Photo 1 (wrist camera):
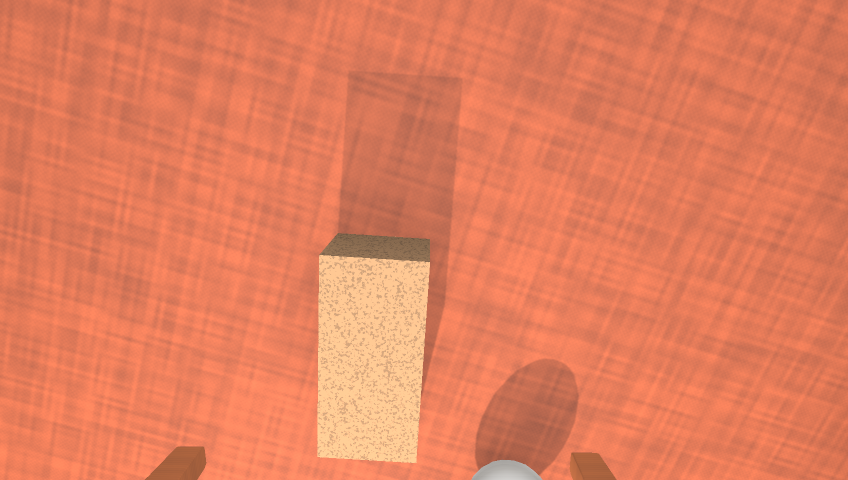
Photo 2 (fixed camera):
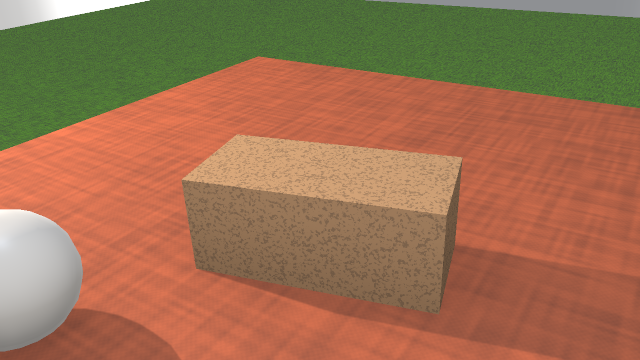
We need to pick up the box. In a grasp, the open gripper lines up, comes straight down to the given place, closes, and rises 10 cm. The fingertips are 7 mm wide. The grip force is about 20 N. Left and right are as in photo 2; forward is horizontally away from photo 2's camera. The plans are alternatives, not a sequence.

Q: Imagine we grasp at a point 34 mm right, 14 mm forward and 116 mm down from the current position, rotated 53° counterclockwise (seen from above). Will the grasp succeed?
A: No.

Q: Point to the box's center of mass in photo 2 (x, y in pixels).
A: (326, 214)

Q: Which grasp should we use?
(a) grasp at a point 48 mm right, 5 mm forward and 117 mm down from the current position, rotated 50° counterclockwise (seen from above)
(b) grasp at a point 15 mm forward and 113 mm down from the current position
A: (b)

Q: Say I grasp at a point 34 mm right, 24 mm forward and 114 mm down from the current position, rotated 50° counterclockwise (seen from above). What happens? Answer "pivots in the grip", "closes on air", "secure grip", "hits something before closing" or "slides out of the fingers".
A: slides out of the fingers

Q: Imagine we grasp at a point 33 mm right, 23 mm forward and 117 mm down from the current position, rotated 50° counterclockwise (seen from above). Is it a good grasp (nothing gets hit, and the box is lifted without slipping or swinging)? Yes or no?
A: No

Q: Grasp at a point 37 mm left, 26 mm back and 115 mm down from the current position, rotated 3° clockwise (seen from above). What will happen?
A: A finger hits the box on the way in.

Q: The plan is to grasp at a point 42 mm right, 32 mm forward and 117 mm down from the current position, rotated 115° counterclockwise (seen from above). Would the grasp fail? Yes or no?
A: Yes
